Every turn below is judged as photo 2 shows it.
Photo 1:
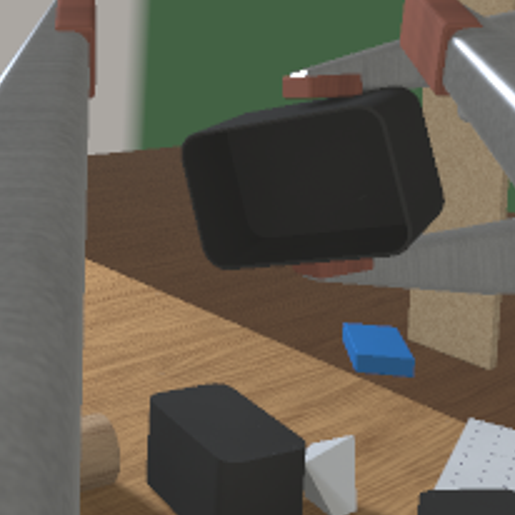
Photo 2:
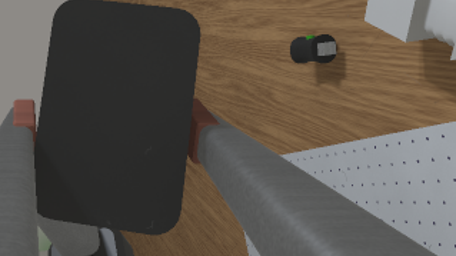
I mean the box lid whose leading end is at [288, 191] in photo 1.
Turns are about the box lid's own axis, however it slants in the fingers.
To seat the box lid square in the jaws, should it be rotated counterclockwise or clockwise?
Counterclockwise
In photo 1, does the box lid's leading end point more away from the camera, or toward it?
Toward
